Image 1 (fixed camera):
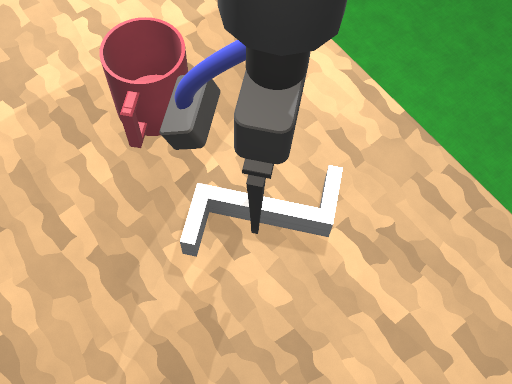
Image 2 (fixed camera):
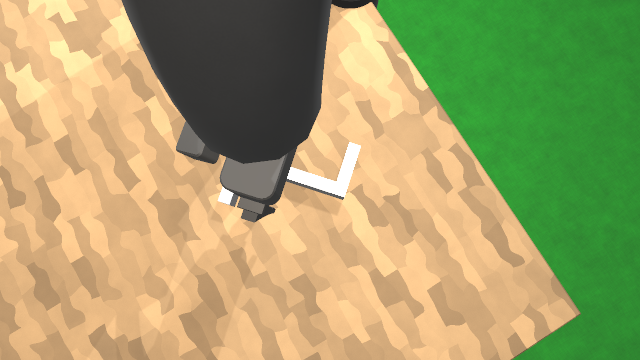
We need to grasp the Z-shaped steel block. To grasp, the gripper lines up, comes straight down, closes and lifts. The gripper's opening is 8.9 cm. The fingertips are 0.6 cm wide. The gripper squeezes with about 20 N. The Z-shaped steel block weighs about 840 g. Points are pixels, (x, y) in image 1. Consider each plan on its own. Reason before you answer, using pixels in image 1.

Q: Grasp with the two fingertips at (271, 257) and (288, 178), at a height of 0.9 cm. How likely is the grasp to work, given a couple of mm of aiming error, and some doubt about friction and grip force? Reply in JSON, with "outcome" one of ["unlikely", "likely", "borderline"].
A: Way in: clear.
The fingers overlap it by 2.2 cm from their tips.
Width at the pads: 1.3 cm
Once gripped, the pads press on it head-on.
Weight: about 840 g
Center of mass: (263, 210), 1.7 cm horizontally from the middle of where it's gripped
The pads can hold that.
Answer: {"outcome": "likely"}

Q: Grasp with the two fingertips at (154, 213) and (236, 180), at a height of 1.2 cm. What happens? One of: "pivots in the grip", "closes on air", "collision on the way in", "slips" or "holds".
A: Way in: clear.
The fingers overlap it by 2.0 cm from their tips.
They meet a corner or a slope.
That's too steep for friction to hold.
Answer: slips
